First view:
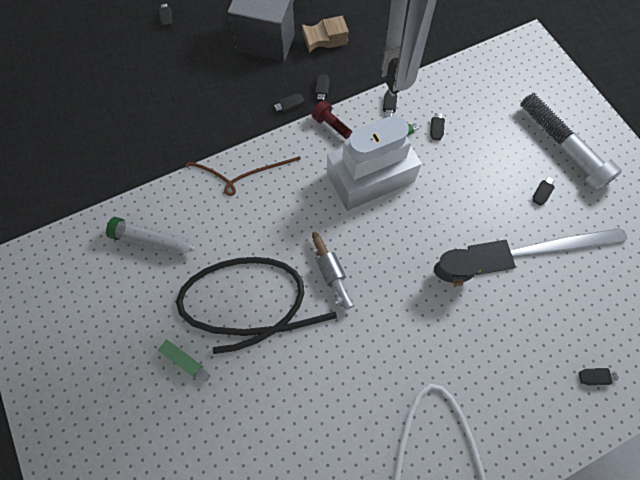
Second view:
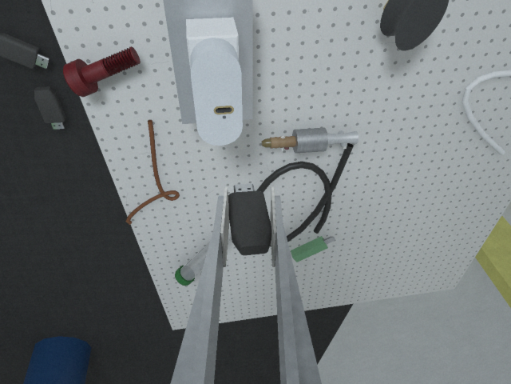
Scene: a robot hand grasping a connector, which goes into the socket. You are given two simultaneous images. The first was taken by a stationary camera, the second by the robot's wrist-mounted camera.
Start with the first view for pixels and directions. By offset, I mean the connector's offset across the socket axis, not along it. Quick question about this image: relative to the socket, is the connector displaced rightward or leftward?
It's displaced rightward.
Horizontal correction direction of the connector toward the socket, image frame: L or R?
L
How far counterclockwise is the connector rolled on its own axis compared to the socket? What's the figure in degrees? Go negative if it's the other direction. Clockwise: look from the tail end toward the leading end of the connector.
-1.6
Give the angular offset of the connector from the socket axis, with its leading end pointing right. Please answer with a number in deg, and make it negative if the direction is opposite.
0.0
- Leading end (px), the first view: (391, 92)
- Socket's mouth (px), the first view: (375, 138)
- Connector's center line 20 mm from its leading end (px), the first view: (395, 74)
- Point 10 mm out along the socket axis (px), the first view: (377, 131)
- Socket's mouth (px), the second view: (223, 110)
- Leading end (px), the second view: (243, 185)
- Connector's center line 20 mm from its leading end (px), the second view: (249, 222)
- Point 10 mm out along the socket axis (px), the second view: (225, 120)
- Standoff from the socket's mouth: 65.4 mm
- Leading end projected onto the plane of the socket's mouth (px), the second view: (229, 103)
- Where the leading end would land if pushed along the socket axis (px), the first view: (381, 139)
